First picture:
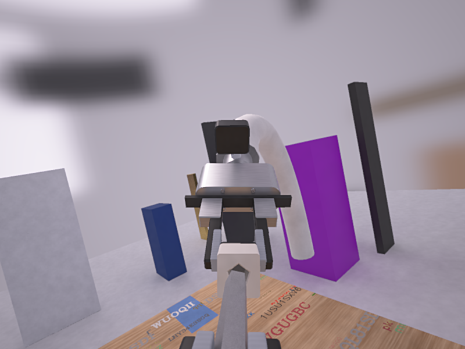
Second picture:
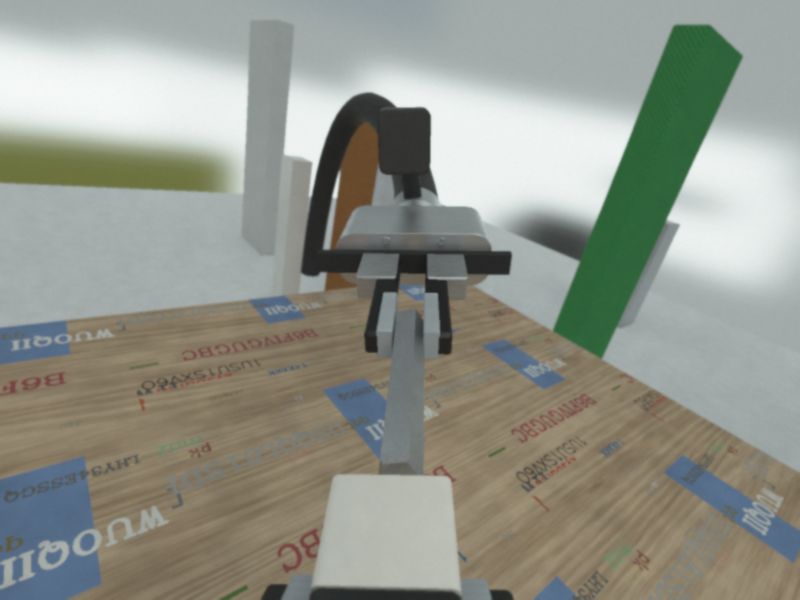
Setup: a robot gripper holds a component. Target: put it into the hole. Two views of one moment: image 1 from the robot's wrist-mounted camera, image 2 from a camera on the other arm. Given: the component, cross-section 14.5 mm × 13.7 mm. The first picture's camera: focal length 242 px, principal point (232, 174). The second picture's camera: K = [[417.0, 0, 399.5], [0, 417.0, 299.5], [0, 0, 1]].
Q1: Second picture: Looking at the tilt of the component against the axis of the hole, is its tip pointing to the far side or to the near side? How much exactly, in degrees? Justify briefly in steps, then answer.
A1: Tip at (398, 474)
50 mm back along its center line: (405, 369)
If it were straight, that would be at (402, 370)
The difference has a component of 1.3 px to the near side
At about 1.95 px/mm, that's 1.3 / 1.95 = 0.7 mm
Its rear end leans asin(0.7 / 50) = 1° that way, so its tip points to the far side
Answer: Far side, 1 deg

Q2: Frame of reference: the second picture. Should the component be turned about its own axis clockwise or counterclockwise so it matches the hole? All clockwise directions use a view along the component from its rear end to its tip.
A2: Clockwise

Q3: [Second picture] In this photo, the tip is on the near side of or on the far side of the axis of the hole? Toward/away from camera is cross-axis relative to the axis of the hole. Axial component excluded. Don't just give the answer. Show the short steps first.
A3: The second picture: tip at (398, 474), hole at (392, 513)
The first picture: tip at (236, 279), hole at (238, 275)
Let g be the gap along the axis, d the offset away from the second picture's camera, and s the offset to the right in the second picture
s ≈ 1.3 mm
In the second picture it looks 10.6 mm out along the axis: 0.83 g - 0.56 d = 10.6
In the first picture it looks 2.6 mm out along the axis: 0.37 g + 0.93 d + 0.04 s = 2.6
Solving: g = 11.5 mm, d = -1.8 mm
Answer: Near side

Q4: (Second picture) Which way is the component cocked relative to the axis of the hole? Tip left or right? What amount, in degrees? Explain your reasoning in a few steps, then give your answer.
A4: Tip at (398, 474)
50 mm back along its center line: (405, 369)
If it were straight, that would be at (402, 370)
The difference has a component of 3.1 px right
At about 2.46 px/mm, that's 3.1 / 2.46 = 1.3 mm
Its rear end leans asin(1.3 / 50) = 1° that way, so its tip points left
Answer: Left, 1 deg
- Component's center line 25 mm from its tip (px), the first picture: (235, 297)
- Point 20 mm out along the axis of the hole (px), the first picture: (238, 288)
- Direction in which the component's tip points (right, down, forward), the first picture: [0.05, 0.02, 1.00]
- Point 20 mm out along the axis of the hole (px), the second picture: (395, 455)
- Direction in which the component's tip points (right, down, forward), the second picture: [-0.05, 0.49, -0.87]
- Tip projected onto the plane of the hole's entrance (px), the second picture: (397, 509)
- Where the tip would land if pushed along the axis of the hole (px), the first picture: (236, 273)

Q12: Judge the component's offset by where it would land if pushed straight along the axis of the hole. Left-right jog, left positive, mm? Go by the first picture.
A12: -1.3 mm

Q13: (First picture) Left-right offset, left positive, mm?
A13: 1.3 mm
